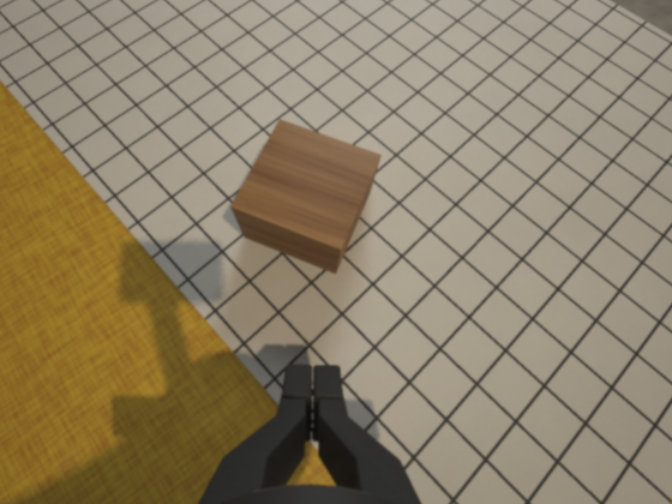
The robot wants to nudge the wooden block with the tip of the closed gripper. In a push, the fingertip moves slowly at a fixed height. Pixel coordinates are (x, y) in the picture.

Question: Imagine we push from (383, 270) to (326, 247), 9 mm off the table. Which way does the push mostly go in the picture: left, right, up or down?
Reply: left

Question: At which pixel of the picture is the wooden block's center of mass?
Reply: (308, 198)

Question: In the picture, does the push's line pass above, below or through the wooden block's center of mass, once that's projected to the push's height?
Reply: Below it

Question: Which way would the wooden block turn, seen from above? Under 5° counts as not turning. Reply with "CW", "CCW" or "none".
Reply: CW
